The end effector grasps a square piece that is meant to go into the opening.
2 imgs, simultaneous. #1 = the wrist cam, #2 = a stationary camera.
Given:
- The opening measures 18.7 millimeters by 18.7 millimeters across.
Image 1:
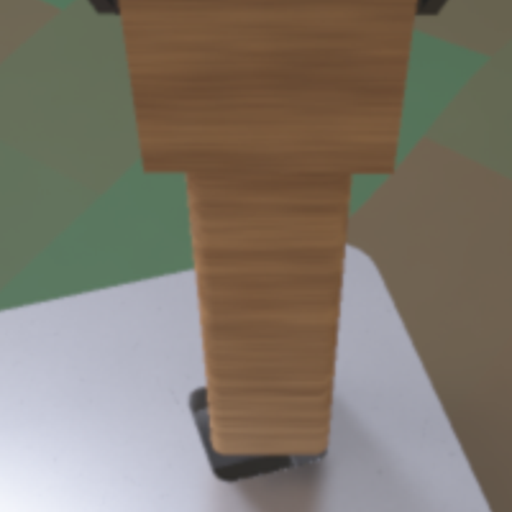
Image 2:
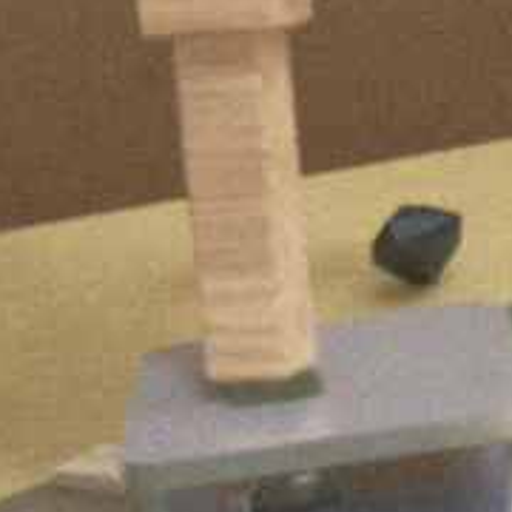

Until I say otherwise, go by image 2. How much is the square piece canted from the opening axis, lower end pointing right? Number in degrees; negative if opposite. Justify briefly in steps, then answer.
Lower end at (262, 370)
50 mm back along its center line: (237, 120)
If it were straight, that would be at (221, 126)
The difference has a component of 17.2 px right
At about 5.17 px/mm, that's 17.2 / 5.17 = 3.3 mm
Its top leans asin(3.3 / 50) = 4° that way, so its lower end points left
Final answer: -4
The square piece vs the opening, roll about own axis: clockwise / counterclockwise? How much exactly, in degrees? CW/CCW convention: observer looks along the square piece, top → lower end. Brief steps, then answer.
Across its lower end, its midline runs from (224, 371) to (300, 369)
Matched to the opening, that would run from (221, 374) to (302, 367)
So it's rolled about 17° clockwise
Final answer: clockwise, 17°
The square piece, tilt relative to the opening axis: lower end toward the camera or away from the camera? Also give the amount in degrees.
toward, 5°
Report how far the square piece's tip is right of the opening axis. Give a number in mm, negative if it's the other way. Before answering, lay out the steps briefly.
Lower end at (262, 370), opening at (275, 388)
Gap along the axis ≈ 4.0 mm
Pushed straight in, it lands at (265, 389)
Its miss has a component of 10.0 px left
Scale that way ≈ 4.98 px/mm
Offset = 10.0 / 4.98 = 2.0 mm
Final answer: -2.0
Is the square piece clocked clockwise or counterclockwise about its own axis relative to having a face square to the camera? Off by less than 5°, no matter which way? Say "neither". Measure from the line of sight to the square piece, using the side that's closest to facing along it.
clockwise
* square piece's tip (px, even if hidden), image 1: (270, 406)
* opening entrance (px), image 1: (257, 424)
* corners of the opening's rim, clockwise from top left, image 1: (186, 392), (294, 367), (330, 456), (218, 484)
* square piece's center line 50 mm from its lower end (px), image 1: (269, 192)
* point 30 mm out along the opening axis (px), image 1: (260, 295)
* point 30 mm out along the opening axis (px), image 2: (251, 244)
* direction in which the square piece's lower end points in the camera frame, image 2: [0.08, 0.97, 0.22]
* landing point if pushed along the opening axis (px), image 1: (269, 421)
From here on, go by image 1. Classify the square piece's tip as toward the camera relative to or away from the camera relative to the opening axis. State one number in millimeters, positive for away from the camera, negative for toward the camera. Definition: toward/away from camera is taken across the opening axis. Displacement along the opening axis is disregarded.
0.6
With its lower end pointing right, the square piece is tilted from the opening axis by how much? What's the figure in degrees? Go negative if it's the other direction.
1
